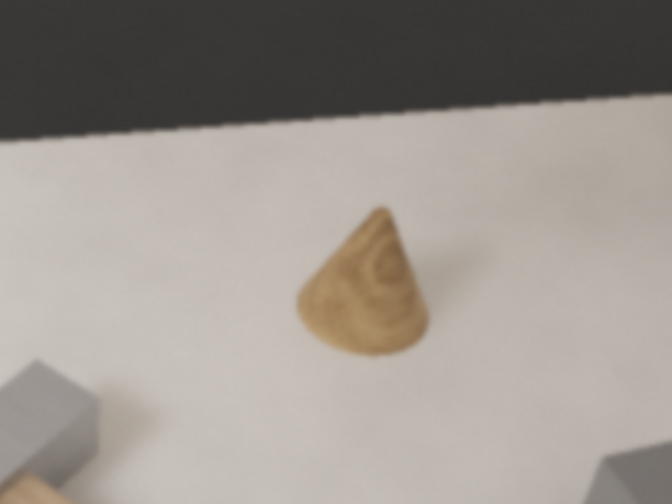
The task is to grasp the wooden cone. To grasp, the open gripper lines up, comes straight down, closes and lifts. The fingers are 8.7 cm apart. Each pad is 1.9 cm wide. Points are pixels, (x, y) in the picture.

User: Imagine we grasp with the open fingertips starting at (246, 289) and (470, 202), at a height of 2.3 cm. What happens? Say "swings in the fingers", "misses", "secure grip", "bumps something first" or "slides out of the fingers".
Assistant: secure grip
